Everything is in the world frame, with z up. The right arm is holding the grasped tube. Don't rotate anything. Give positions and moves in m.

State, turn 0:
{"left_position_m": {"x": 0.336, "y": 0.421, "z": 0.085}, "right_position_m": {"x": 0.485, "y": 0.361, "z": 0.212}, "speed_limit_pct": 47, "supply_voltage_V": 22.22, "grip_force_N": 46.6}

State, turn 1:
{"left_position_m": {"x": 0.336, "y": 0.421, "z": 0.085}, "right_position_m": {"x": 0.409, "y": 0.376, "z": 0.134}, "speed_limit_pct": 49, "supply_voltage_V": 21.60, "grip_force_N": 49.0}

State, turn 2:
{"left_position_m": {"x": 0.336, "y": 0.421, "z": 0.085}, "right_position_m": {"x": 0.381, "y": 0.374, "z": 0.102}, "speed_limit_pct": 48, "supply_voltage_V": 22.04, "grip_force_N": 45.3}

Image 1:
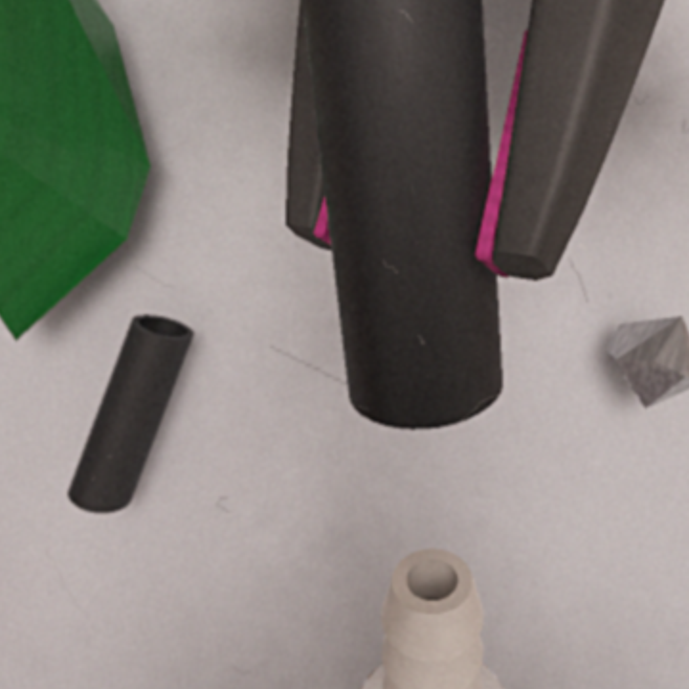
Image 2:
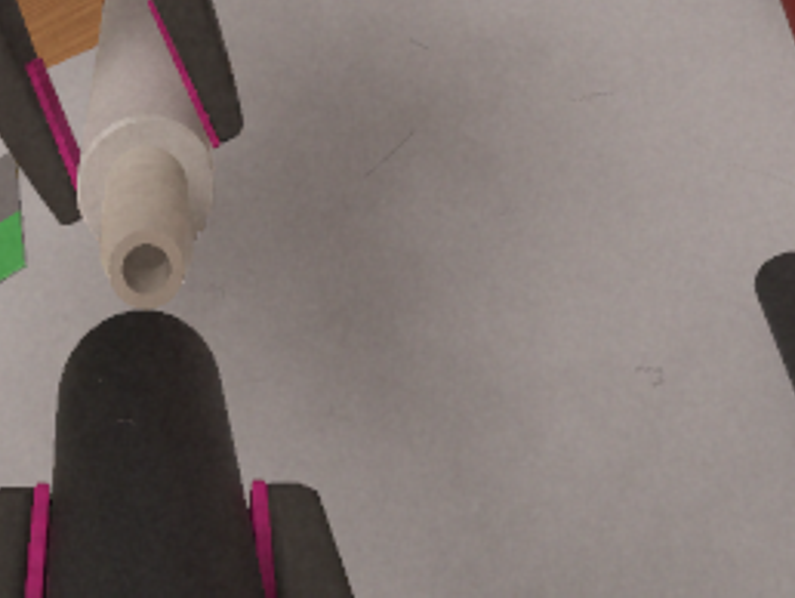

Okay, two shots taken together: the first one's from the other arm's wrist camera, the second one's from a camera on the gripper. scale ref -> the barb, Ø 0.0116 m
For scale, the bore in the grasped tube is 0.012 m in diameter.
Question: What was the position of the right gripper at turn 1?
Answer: {"x": 0.409, "y": 0.376, "z": 0.134}
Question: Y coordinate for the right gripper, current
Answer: 0.374 m
